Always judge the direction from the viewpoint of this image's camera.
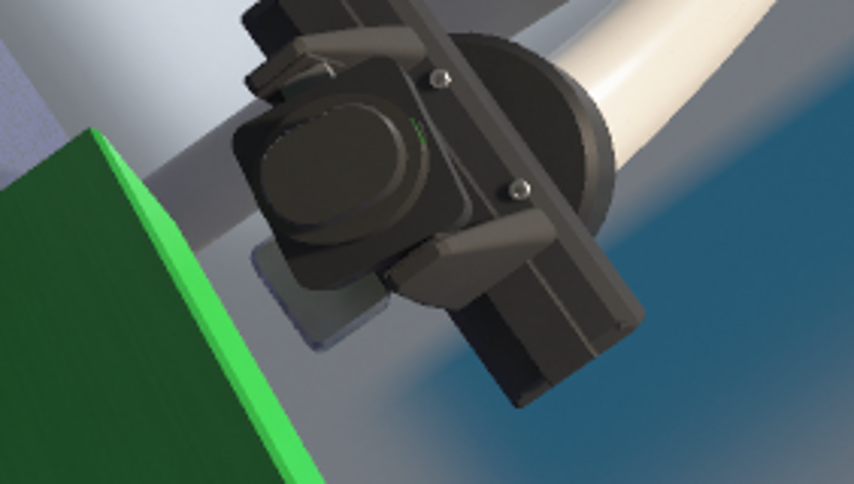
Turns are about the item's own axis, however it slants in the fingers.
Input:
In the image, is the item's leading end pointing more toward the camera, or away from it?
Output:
Toward
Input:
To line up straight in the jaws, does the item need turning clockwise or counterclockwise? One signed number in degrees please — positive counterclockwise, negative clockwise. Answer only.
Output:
+9
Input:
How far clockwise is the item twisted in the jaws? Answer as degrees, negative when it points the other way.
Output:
+9
